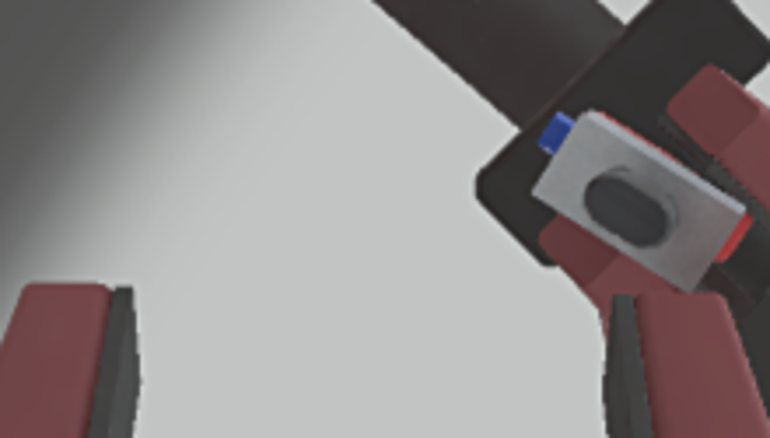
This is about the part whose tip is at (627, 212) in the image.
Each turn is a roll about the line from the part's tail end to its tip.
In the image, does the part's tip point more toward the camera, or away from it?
Toward

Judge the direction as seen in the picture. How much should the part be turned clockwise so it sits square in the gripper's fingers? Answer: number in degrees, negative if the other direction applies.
12
